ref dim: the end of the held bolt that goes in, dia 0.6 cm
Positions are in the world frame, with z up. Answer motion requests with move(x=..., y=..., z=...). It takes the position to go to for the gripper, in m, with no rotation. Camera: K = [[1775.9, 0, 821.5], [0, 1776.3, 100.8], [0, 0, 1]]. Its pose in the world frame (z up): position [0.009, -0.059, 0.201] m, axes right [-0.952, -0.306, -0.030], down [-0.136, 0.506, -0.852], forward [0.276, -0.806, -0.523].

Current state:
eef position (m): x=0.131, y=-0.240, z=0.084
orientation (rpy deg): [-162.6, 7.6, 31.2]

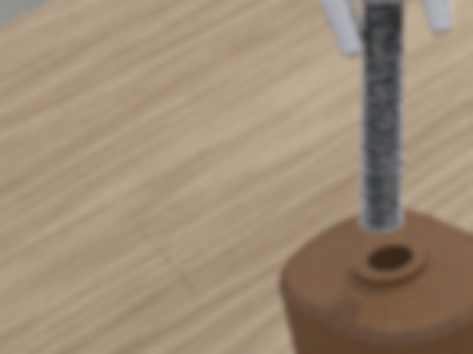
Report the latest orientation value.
[-162.6, 7.6, 31.2]
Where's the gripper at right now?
x=0.131, y=-0.240, z=0.084
